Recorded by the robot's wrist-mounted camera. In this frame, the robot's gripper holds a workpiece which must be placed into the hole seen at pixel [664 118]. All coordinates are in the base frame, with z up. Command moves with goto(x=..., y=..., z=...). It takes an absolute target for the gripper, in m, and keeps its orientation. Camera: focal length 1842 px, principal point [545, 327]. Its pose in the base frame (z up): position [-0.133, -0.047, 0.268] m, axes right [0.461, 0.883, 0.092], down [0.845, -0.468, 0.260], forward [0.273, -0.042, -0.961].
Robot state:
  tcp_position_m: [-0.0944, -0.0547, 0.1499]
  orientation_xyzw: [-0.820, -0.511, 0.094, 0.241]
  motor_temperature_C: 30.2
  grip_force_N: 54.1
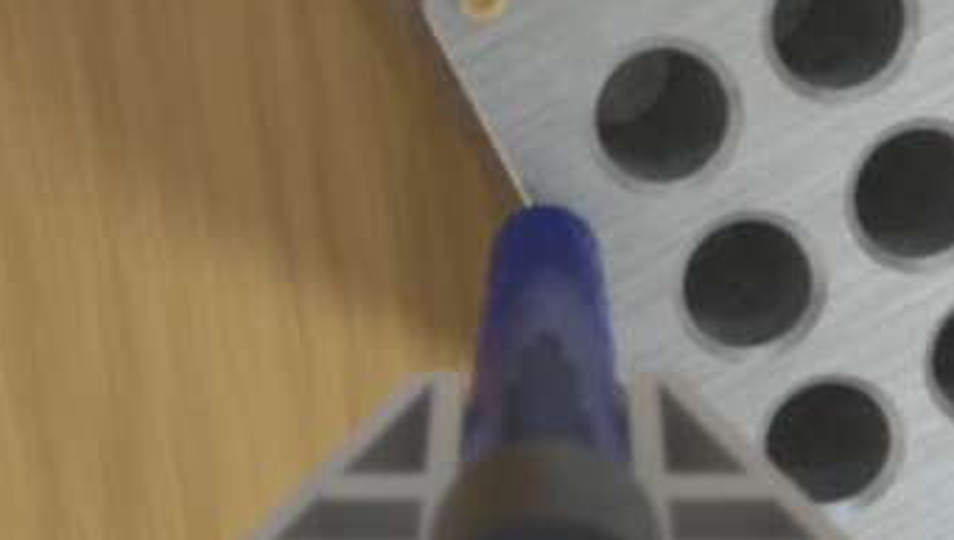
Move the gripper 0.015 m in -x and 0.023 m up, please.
goto(x=-0.1094, y=-0.0547, z=0.1729)
